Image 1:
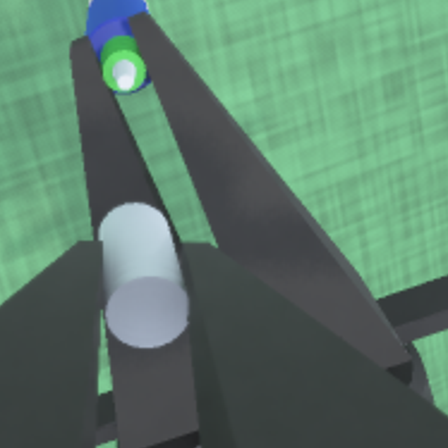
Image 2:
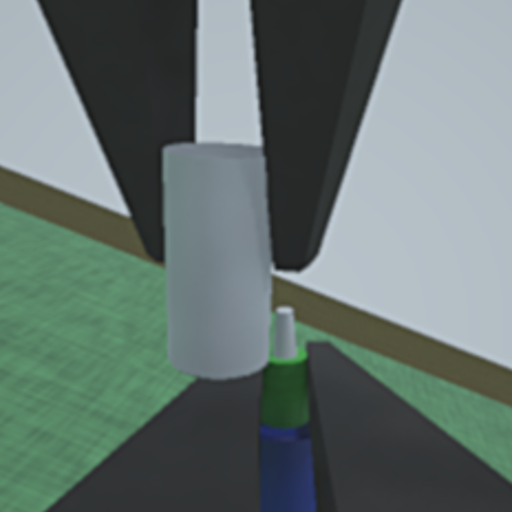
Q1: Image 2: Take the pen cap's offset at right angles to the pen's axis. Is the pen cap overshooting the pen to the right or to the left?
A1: left
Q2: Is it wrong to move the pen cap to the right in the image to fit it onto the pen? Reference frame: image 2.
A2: No
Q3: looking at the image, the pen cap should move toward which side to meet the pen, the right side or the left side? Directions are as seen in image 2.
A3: the right side
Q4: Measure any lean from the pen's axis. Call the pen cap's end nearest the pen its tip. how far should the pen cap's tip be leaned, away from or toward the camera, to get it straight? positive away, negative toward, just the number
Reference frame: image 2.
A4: -2°
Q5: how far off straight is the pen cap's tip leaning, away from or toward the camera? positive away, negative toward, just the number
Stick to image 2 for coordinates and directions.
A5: +2°
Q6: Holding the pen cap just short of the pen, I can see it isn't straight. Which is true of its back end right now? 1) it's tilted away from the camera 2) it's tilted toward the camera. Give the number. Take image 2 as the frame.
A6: 2
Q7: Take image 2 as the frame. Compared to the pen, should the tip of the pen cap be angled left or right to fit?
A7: Right.
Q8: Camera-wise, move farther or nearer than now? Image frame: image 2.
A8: Farther
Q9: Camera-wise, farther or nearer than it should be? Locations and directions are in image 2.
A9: Nearer
